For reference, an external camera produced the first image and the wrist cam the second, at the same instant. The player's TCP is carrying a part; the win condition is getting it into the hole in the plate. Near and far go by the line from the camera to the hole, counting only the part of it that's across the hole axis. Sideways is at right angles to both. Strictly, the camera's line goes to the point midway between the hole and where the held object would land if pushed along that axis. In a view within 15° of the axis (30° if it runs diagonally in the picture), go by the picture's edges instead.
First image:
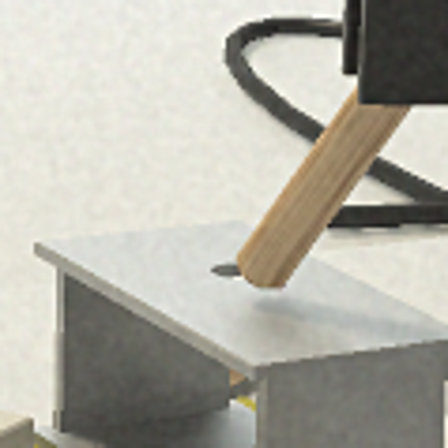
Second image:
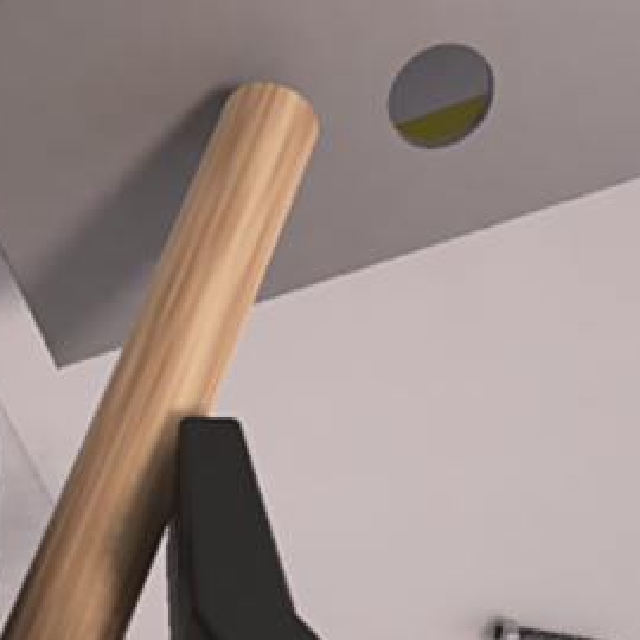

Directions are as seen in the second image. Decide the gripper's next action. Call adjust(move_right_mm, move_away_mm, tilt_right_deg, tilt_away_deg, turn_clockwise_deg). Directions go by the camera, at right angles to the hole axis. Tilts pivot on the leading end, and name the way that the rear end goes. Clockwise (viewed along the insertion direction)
adjust(14.6, 8.8, 31, -13, 0)
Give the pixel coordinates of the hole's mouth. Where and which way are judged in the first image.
(242, 271)
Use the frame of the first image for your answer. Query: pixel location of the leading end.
(256, 275)
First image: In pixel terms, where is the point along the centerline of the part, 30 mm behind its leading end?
(350, 144)
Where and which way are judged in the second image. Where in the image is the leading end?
(275, 111)
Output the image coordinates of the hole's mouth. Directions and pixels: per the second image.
(440, 97)
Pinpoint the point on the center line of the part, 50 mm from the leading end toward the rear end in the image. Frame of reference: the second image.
(96, 553)
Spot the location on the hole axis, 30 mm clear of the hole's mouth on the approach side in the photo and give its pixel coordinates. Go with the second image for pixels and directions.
(519, 228)
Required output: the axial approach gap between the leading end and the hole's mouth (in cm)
0.4 cm
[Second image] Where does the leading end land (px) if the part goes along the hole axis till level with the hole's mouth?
(270, 96)
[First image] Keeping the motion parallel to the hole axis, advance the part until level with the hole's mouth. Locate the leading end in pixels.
(255, 299)
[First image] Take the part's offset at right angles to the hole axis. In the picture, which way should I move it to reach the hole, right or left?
left
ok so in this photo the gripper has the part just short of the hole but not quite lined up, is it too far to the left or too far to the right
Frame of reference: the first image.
too far to the right
